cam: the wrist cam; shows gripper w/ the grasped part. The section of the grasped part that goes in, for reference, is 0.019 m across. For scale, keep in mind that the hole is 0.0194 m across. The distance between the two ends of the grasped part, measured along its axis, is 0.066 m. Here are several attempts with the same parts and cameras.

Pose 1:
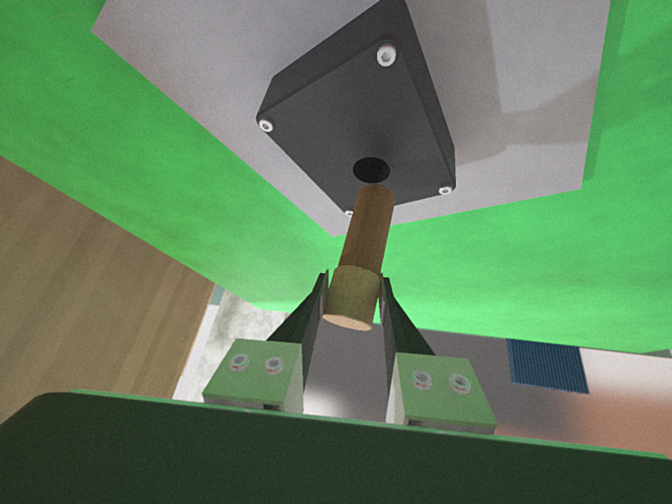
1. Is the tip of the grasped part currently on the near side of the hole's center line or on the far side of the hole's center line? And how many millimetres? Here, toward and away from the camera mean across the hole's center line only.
Far side, 2.8 mm
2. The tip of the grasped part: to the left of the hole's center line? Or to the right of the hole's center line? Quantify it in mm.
Right, 4.5 mm
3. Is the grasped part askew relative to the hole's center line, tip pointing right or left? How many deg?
Right, 5.8°
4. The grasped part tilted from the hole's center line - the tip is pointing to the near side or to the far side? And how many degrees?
Near side, 0.3°
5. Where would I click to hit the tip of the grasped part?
(377, 194)
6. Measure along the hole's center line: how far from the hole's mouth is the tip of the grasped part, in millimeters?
12.2 mm

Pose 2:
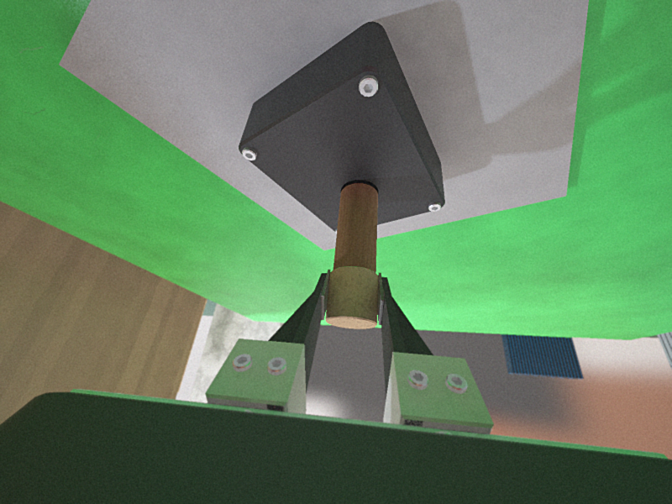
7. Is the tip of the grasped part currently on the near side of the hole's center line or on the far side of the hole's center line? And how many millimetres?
0.0 mm
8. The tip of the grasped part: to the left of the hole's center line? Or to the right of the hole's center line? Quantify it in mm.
0.0 mm
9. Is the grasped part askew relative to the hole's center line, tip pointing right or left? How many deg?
0.0°
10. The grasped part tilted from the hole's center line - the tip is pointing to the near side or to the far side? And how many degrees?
0.0°
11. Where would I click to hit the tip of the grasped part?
(359, 192)
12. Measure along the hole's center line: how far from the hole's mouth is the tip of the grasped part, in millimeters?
0.2 mm

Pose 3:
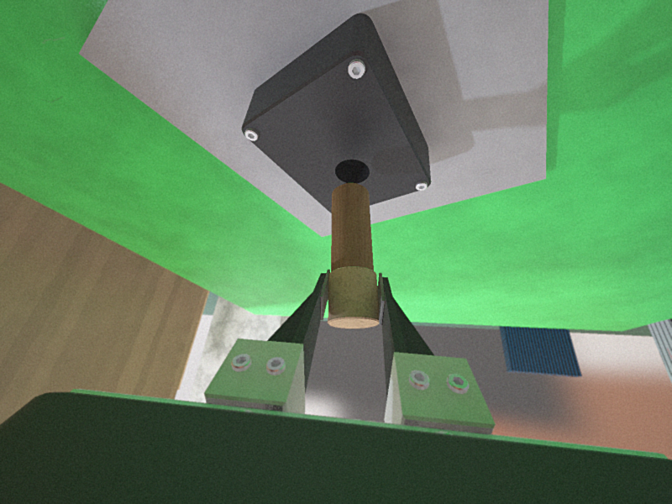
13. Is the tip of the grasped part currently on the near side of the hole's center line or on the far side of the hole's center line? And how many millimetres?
Near side, 4.9 mm
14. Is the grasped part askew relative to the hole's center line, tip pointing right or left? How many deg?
Left, 5.0°
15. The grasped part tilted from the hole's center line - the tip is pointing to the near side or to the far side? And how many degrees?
Far side, 0.1°
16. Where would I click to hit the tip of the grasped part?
(350, 192)
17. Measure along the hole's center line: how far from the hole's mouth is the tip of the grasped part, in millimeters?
18.0 mm

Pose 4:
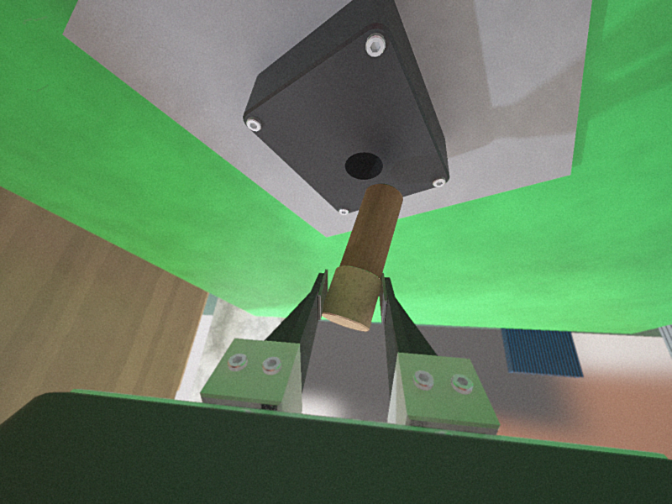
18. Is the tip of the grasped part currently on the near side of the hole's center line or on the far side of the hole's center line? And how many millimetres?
Far side, 4.6 mm
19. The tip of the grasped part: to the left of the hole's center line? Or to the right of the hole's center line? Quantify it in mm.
Right, 11.1 mm
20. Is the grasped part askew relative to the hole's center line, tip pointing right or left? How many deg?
Right, 13.7°
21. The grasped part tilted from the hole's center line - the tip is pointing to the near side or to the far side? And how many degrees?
Near side, 1.9°
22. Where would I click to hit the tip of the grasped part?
(385, 193)
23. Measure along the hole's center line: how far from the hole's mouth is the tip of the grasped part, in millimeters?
13.2 mm
